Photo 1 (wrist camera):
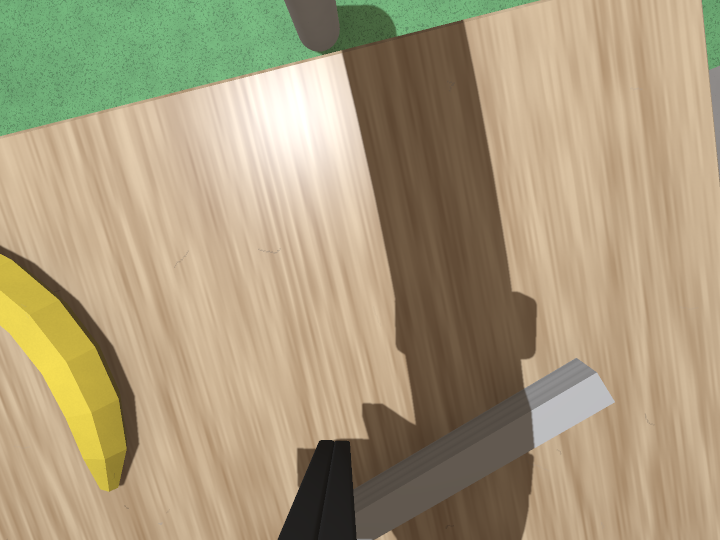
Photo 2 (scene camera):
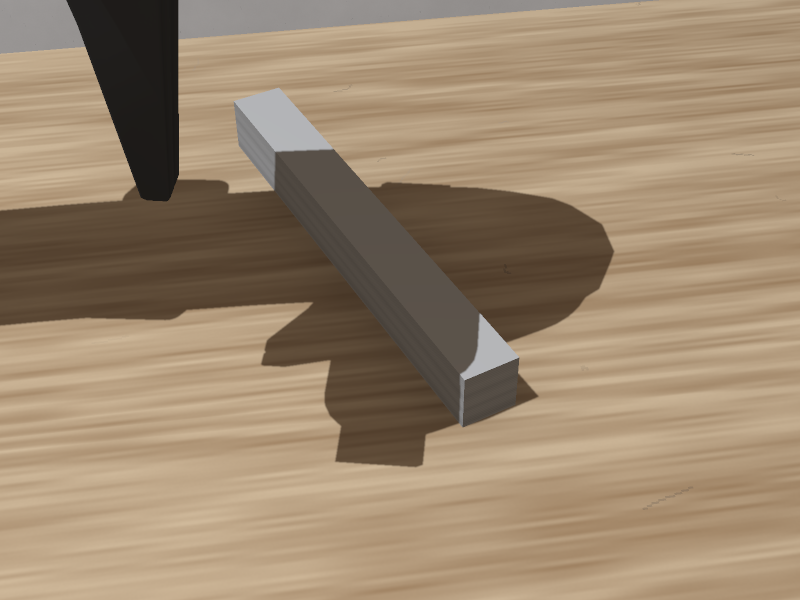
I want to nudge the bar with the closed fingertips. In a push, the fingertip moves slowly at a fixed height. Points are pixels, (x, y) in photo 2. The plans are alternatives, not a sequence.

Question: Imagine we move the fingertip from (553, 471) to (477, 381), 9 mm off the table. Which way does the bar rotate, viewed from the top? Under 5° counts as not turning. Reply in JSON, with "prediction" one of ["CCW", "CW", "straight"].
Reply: {"prediction": "straight"}

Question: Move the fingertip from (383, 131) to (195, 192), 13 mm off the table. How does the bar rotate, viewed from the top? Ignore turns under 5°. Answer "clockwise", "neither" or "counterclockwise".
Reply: counterclockwise

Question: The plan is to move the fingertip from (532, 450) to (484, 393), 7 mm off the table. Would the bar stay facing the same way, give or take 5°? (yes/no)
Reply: yes

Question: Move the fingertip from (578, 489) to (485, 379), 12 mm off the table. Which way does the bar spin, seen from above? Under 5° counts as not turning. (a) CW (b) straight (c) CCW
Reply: b

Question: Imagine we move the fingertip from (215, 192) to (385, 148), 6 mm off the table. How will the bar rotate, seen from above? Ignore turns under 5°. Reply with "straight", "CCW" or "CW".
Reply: CW
